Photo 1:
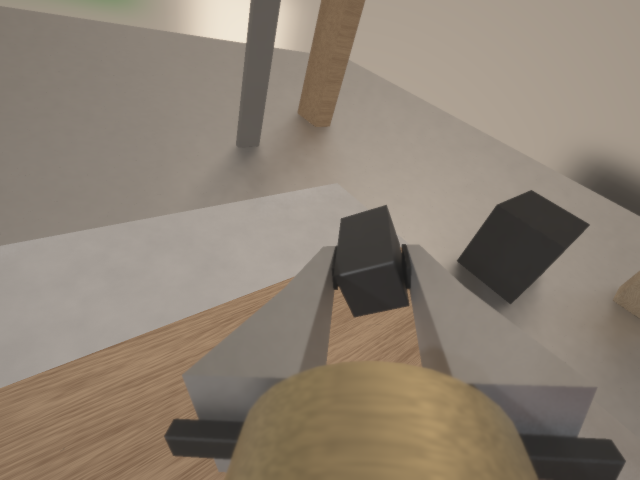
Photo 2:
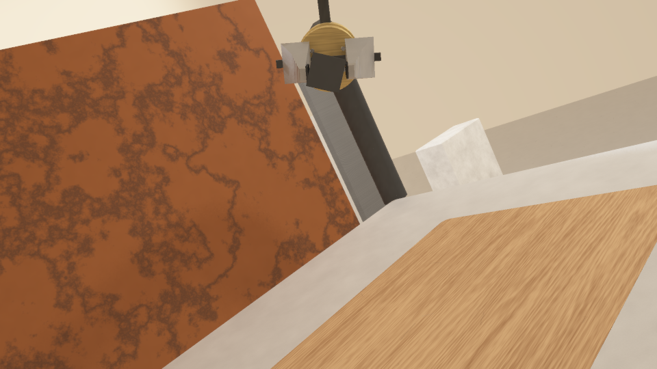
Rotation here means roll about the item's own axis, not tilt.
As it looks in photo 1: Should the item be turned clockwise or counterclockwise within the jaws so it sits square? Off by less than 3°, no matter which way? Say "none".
clockwise

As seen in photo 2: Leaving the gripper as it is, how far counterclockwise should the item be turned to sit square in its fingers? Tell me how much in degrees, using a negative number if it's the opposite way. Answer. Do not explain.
17
